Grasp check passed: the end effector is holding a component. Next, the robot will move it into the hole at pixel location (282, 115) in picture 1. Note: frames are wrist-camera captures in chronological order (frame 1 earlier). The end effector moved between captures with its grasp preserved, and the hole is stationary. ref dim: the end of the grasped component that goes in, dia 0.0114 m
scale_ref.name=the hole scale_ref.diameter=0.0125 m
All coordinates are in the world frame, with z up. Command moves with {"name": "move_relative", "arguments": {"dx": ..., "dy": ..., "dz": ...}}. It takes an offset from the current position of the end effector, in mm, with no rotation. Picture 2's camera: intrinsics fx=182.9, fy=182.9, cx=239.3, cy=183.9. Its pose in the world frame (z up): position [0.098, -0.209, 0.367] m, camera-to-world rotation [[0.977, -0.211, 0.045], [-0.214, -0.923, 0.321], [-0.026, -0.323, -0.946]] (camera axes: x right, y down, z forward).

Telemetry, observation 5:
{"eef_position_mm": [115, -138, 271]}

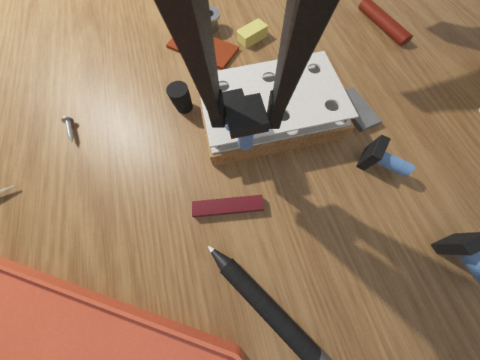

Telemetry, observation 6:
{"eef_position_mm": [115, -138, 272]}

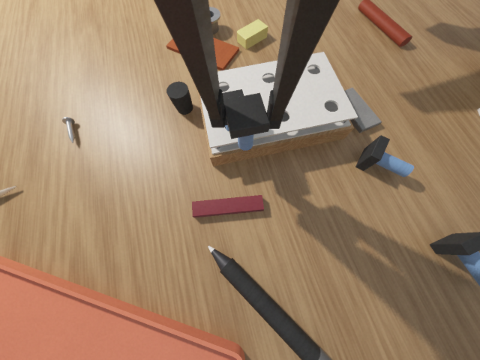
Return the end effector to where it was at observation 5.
{"name": "move_relative", "arguments": {"dx": 0, "dy": 0, "dz": -1}}
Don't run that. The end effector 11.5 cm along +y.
{"name": "move_relative", "arguments": {"dx": 0, "dy": 115, "dz": 0}}
